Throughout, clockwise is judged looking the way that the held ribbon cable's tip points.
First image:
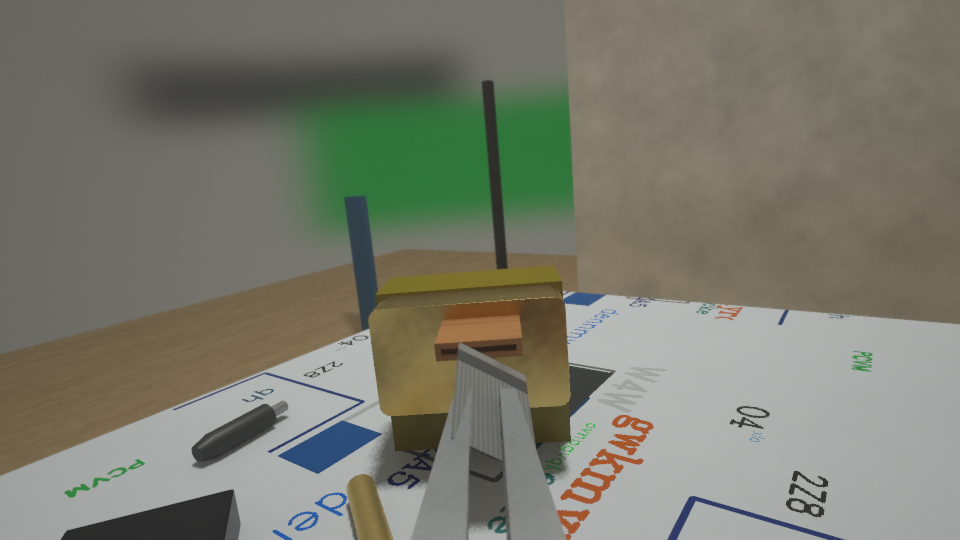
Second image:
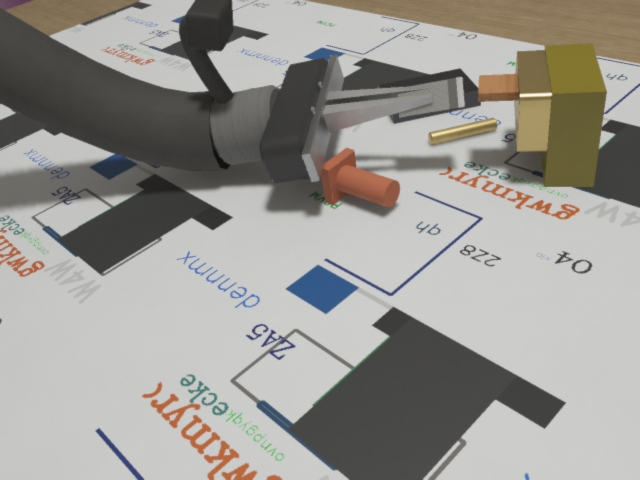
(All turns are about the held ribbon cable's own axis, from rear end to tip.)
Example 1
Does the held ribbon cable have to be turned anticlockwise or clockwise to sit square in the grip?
Anticlockwise
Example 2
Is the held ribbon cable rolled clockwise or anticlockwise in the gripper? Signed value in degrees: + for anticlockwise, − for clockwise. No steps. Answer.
-29
